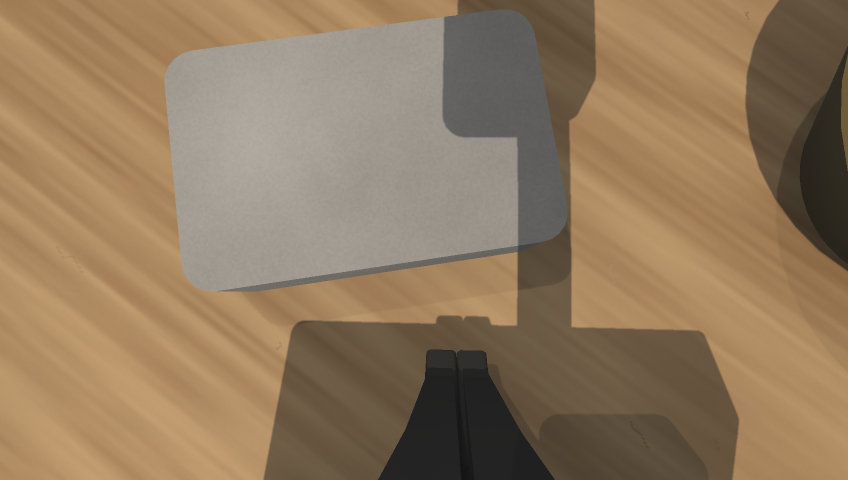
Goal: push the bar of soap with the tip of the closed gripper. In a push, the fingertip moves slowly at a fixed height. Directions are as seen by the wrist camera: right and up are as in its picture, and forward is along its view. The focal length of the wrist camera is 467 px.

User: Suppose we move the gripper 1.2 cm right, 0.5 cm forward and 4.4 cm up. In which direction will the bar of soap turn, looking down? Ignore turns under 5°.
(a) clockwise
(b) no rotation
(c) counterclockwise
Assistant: c
